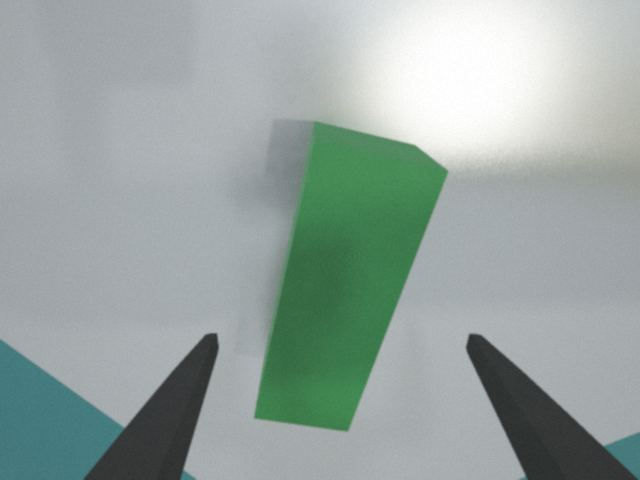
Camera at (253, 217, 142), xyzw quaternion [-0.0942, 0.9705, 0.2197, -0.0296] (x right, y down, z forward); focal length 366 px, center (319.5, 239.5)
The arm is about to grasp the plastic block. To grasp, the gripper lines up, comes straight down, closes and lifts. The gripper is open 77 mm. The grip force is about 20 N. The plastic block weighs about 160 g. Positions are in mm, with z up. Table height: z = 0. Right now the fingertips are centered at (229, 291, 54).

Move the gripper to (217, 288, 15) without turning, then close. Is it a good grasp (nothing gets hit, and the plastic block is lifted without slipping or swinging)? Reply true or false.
true

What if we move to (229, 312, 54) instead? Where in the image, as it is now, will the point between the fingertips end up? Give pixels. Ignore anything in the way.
(329, 390)

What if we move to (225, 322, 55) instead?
(335, 413)
